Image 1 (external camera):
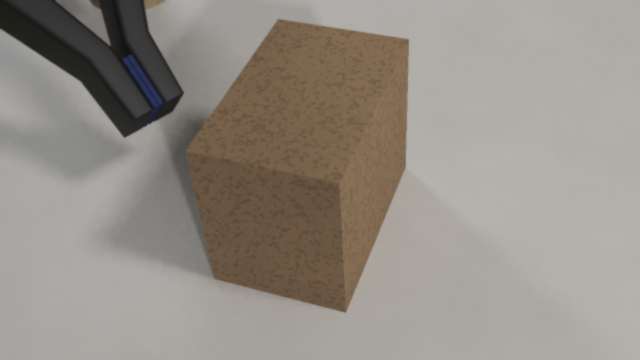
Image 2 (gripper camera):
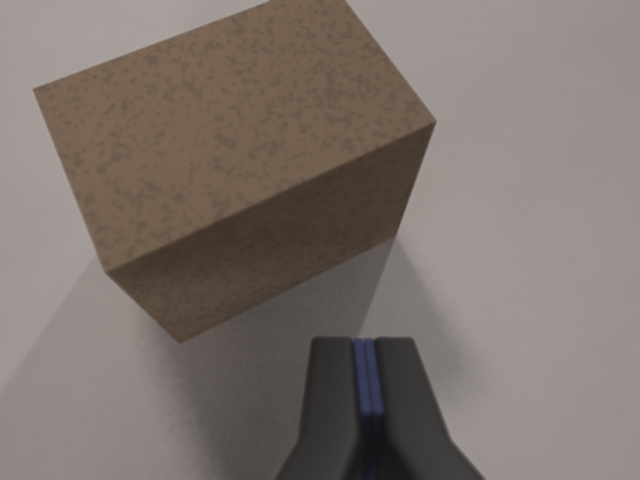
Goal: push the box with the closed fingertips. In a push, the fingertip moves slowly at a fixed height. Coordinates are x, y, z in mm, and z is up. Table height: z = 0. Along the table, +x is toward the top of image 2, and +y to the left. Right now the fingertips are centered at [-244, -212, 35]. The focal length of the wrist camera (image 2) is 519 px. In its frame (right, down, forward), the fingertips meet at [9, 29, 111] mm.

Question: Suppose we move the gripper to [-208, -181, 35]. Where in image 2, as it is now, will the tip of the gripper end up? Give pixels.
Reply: [224, 222]

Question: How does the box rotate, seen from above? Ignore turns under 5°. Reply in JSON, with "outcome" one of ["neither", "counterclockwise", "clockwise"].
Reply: {"outcome": "clockwise"}
